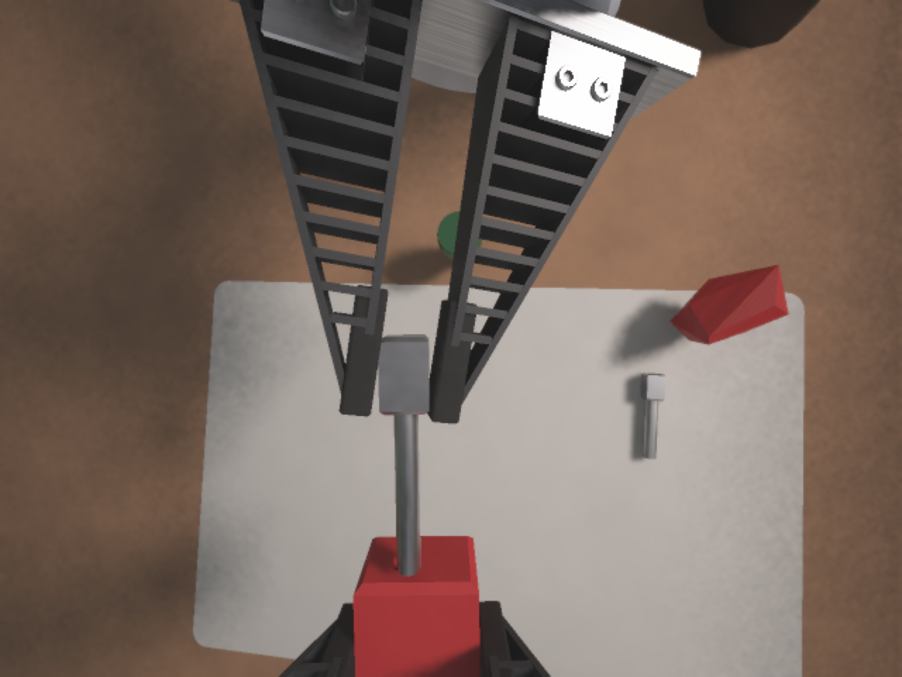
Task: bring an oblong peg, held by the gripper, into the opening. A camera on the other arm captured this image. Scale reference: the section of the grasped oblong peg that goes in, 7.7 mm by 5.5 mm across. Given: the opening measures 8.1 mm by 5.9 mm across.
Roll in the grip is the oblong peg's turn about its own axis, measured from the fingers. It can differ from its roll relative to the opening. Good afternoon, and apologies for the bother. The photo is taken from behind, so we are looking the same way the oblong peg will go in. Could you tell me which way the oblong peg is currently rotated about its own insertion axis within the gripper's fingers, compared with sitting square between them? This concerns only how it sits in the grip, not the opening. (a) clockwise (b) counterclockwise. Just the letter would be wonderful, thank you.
a

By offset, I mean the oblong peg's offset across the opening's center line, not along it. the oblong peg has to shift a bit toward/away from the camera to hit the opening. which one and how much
away, 5.9 mm

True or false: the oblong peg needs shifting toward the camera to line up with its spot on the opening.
False

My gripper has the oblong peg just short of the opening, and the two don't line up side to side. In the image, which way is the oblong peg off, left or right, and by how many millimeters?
Right, 1.1 mm
